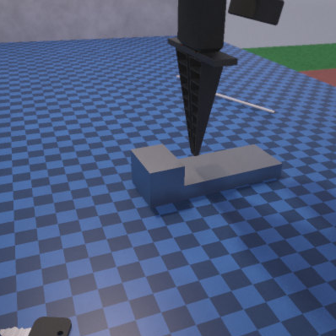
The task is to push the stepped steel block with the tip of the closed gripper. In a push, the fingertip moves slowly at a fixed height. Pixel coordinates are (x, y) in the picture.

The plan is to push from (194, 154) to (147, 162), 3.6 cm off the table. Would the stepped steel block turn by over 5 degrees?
No.
